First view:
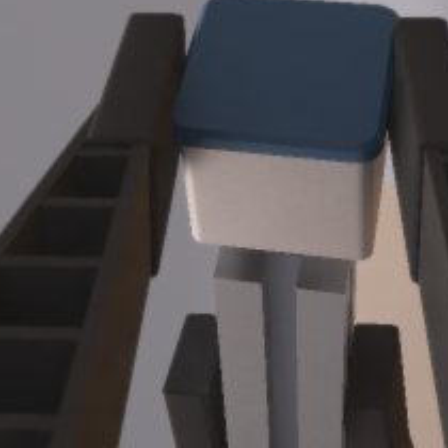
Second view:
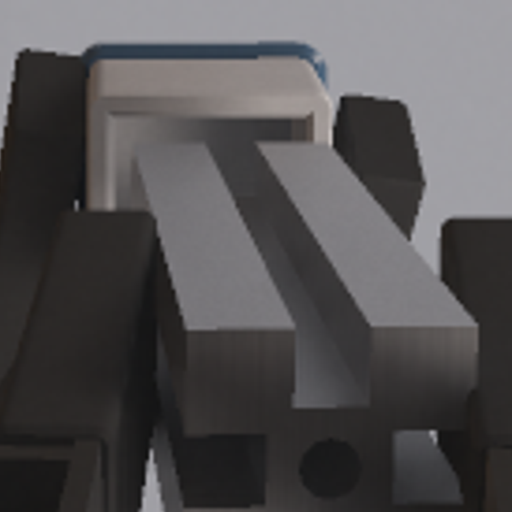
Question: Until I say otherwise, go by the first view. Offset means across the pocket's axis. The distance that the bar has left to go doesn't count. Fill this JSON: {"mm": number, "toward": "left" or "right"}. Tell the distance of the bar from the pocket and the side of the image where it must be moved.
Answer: {"mm": 1, "toward": "right"}
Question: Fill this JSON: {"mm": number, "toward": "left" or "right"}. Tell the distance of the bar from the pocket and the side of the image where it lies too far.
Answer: {"mm": 1, "toward": "left"}
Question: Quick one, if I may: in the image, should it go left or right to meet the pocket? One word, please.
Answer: right
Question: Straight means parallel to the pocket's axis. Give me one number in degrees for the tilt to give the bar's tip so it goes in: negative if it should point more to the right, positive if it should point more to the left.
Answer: +2°
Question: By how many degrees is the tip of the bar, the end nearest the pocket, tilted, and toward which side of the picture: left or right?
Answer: 2° to the right
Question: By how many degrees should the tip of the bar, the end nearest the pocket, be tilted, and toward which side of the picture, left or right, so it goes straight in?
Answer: 2° to the left
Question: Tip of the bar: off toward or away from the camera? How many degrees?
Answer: Toward, 3°
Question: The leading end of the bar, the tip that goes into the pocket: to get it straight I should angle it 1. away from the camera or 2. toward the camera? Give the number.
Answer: 1
